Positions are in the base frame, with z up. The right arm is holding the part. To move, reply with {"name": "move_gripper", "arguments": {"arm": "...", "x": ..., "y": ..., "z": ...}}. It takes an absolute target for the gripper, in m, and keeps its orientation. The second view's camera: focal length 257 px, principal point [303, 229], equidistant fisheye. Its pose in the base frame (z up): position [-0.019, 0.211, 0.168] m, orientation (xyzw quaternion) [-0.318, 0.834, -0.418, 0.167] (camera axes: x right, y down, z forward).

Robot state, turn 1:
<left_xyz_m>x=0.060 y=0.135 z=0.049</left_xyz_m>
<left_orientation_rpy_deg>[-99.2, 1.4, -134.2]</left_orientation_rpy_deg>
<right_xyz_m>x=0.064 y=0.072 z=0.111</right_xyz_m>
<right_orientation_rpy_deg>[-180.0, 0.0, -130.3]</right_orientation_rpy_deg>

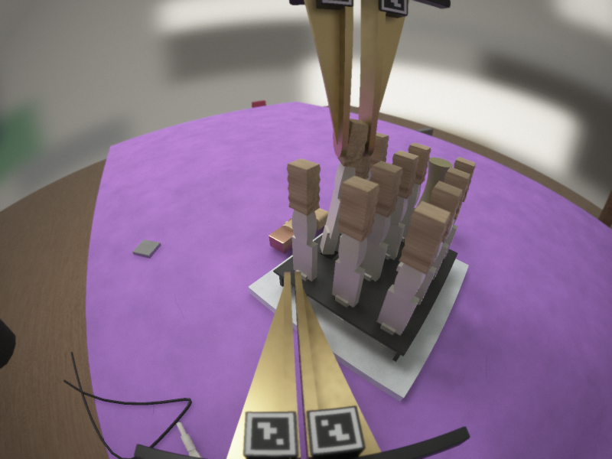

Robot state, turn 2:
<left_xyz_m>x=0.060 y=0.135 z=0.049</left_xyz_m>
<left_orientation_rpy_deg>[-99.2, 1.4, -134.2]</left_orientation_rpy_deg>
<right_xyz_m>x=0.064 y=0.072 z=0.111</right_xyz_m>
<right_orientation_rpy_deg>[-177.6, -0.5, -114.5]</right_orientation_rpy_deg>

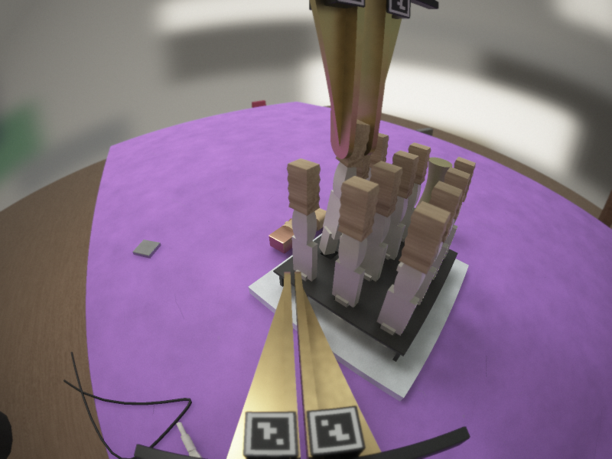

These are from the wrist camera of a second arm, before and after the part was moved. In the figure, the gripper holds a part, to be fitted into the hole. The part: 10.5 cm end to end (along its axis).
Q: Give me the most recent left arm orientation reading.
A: [-99.2, 1.4, -134.2]
